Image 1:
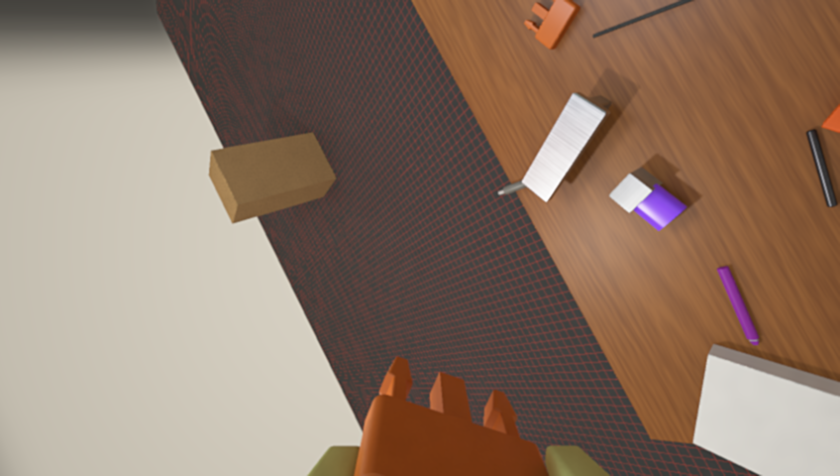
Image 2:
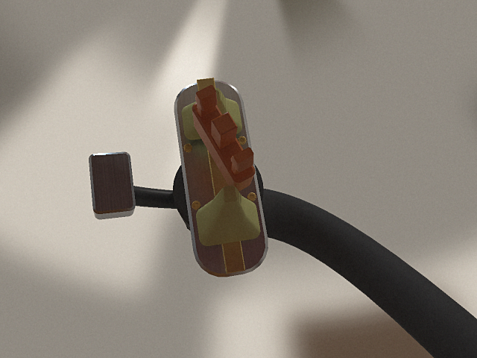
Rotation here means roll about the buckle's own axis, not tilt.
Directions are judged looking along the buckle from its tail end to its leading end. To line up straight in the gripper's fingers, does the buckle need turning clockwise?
no
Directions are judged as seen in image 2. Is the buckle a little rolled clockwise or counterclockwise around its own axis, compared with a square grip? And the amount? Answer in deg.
21° counterclockwise
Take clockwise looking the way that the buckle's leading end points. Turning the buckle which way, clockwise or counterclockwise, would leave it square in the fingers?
counterclockwise
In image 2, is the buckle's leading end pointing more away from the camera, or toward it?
toward
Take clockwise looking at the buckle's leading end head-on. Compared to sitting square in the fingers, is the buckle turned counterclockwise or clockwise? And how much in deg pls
21° counterclockwise
